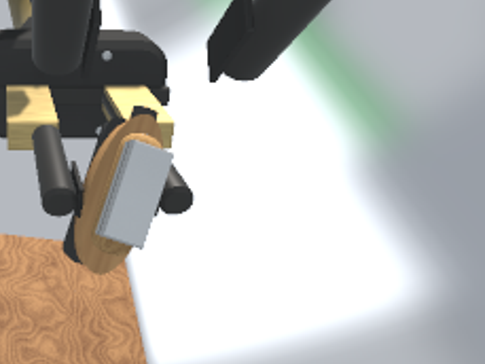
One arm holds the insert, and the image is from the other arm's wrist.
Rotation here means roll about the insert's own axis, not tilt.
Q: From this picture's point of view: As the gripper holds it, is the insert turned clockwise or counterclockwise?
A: Clockwise
